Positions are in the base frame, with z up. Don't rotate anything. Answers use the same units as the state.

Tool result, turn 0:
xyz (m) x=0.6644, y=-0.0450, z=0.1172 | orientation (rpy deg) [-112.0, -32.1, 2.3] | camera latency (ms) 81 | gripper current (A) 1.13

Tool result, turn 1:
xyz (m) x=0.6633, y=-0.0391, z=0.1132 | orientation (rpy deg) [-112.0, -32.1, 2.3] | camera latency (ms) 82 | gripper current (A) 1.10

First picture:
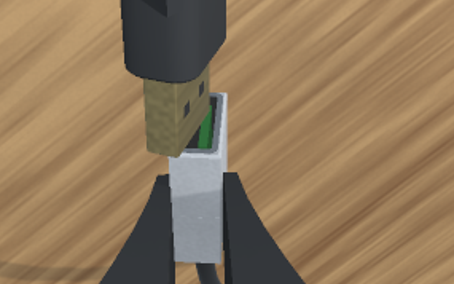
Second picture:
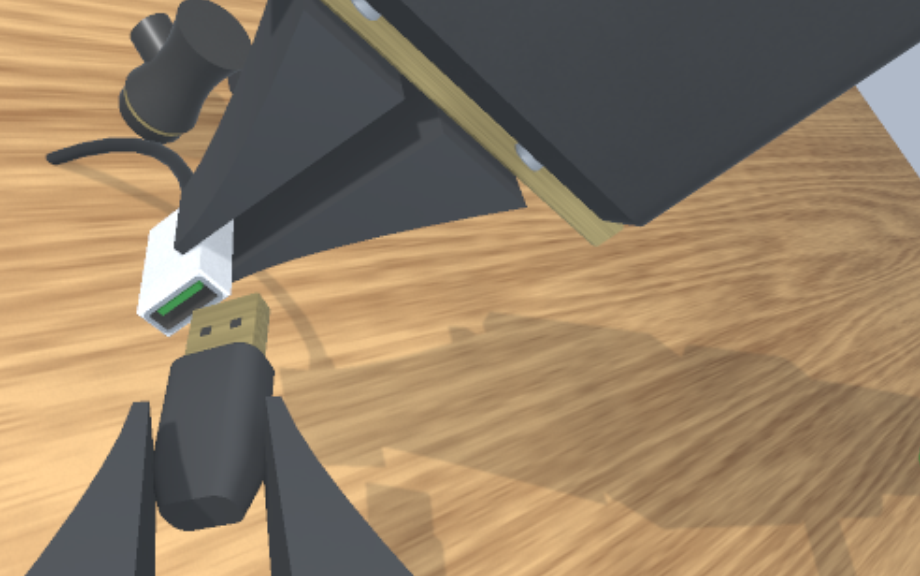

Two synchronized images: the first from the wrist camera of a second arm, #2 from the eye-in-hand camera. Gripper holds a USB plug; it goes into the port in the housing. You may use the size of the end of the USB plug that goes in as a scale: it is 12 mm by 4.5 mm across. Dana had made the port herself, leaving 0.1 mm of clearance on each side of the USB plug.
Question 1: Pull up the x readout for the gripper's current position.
0.6633
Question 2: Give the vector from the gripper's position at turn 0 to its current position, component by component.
x=-0.0011, y=0.0059, z=-0.0040
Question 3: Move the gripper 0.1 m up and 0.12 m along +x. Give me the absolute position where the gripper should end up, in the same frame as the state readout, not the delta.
x=0.7833, y=-0.0391, z=0.2132
